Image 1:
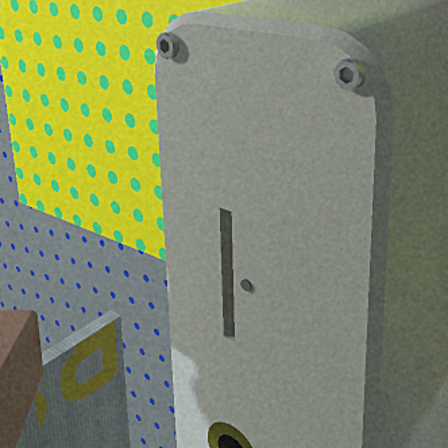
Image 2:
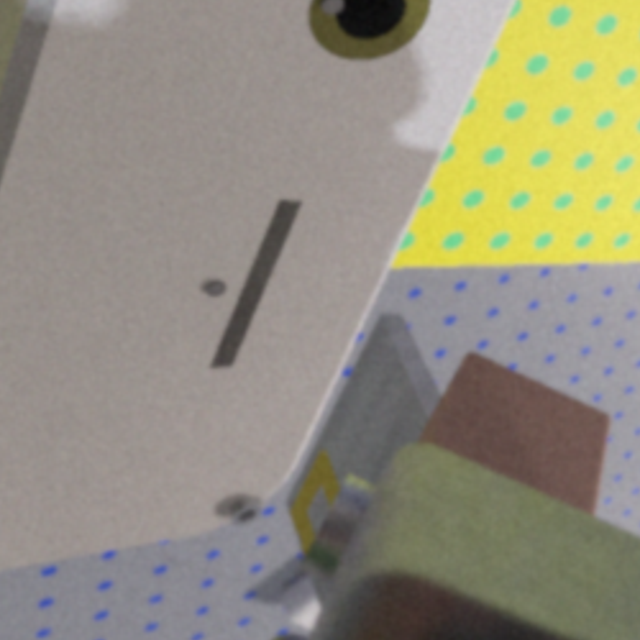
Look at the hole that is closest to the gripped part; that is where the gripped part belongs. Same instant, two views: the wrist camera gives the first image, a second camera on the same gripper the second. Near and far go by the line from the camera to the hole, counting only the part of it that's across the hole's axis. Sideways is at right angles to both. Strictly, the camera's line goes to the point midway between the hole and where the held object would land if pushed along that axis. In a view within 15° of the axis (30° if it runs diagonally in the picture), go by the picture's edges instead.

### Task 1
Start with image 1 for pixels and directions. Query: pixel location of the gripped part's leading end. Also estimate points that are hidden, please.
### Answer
(121, 382)

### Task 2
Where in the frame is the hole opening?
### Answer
(227, 276)

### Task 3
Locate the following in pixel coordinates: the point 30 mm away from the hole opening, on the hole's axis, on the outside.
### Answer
(86, 368)

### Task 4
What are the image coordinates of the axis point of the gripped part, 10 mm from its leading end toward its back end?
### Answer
(67, 422)

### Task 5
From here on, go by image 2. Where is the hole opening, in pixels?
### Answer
(254, 286)

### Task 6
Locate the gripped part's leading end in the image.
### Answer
(341, 408)

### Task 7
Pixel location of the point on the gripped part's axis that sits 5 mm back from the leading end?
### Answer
(357, 449)

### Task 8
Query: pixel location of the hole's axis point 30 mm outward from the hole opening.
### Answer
(335, 506)

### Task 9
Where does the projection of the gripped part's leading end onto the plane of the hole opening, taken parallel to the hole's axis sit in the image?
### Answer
(275, 243)

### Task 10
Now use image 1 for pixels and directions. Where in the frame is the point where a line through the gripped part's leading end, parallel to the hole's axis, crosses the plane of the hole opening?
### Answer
(227, 308)

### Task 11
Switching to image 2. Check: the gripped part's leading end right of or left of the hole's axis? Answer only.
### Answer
right

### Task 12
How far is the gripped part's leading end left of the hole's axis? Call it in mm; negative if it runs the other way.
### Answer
-3.4

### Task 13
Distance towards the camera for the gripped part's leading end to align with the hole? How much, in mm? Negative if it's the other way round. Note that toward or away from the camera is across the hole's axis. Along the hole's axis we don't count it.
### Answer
-5.2

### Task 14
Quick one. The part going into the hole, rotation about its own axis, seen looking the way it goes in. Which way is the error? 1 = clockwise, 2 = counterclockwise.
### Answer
1
